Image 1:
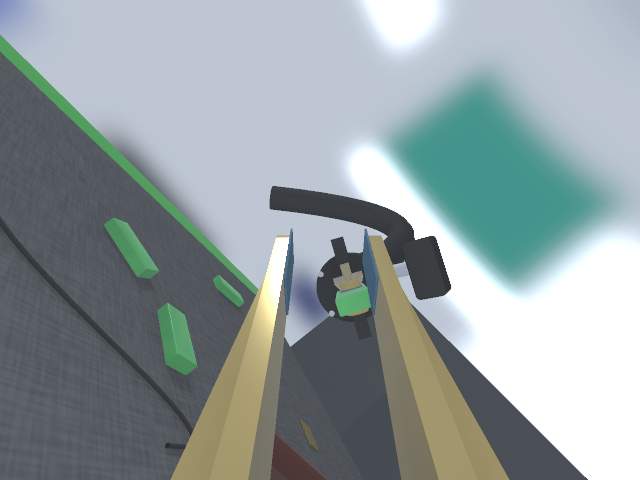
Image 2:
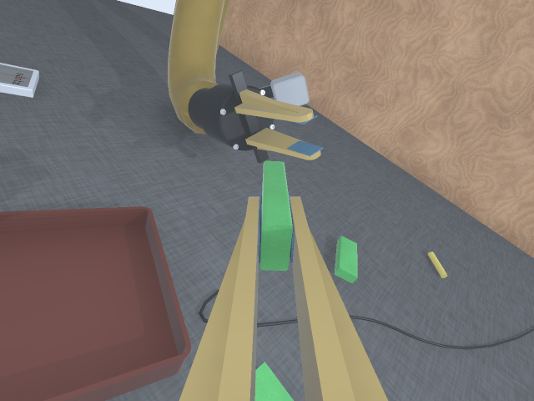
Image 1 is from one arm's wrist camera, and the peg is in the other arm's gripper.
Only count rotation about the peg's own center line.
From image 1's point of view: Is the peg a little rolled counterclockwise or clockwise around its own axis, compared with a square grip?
counterclockwise
